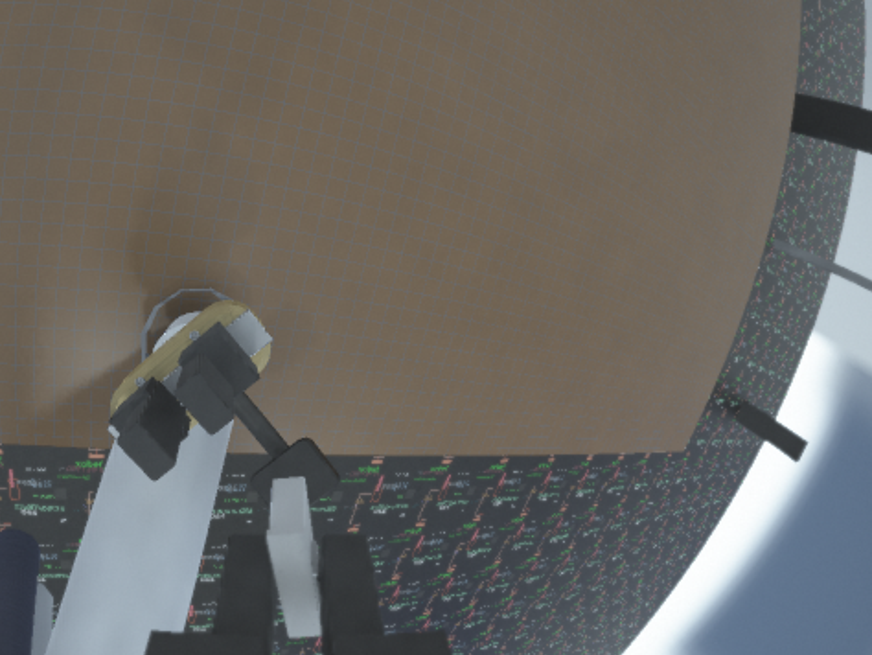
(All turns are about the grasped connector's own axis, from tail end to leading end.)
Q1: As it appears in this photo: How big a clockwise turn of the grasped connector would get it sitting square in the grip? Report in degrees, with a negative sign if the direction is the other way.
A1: 6
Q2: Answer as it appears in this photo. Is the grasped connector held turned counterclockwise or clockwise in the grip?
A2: Counterclockwise
